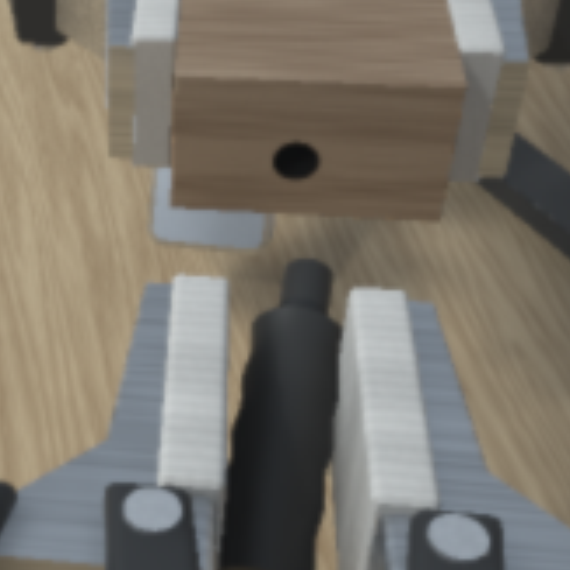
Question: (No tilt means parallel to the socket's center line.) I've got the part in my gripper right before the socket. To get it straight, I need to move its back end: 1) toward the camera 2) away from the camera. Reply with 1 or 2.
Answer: 1
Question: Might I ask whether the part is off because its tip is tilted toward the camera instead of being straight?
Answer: Yes
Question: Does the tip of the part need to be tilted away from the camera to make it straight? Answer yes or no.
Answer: yes
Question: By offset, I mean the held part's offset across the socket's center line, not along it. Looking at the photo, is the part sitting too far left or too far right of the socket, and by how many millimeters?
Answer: Too far right, 0.9 mm
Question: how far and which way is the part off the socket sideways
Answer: 0.9 mm right
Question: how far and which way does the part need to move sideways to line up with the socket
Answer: 0.9 mm left
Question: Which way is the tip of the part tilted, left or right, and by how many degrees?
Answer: Right, 9 degrees
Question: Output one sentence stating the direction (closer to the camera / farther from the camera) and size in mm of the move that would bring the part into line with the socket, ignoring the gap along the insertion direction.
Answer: Move it 0.9 mm closer to the camera.
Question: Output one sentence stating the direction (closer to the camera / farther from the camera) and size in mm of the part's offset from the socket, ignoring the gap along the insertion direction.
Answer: The part is 0.9 mm farther from the camera.
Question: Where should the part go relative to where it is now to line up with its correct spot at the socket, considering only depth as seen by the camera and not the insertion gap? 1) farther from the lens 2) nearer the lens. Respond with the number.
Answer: 2
